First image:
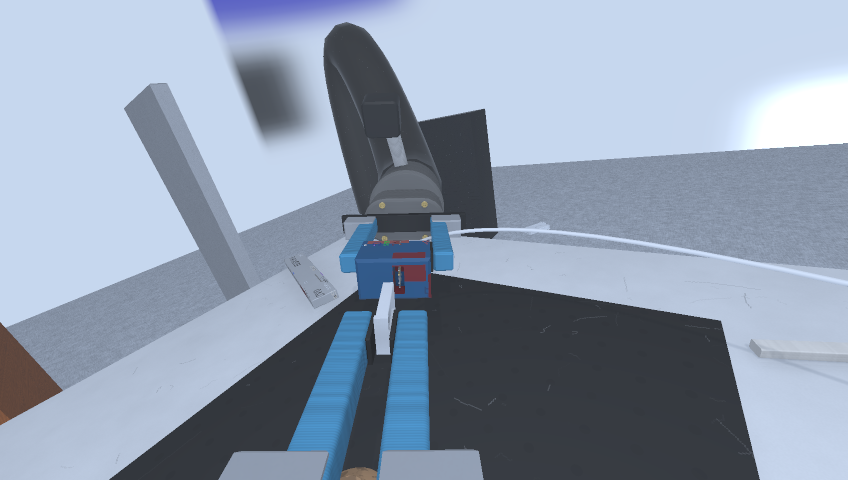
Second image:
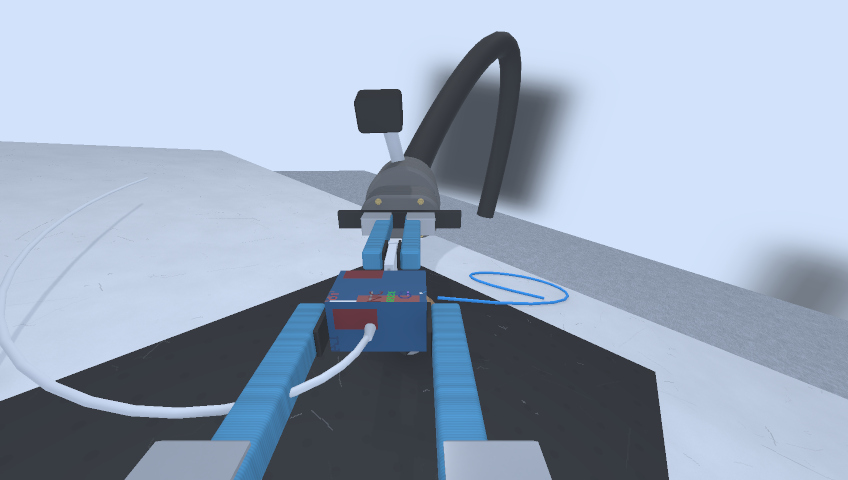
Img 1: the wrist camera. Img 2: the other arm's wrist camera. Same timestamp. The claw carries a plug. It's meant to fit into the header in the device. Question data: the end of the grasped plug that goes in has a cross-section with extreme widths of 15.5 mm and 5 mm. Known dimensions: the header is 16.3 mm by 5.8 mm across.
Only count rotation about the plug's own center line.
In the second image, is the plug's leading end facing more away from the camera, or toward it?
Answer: toward

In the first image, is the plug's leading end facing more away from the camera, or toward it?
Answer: away

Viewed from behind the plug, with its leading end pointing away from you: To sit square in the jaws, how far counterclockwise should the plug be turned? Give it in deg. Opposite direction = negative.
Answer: 0
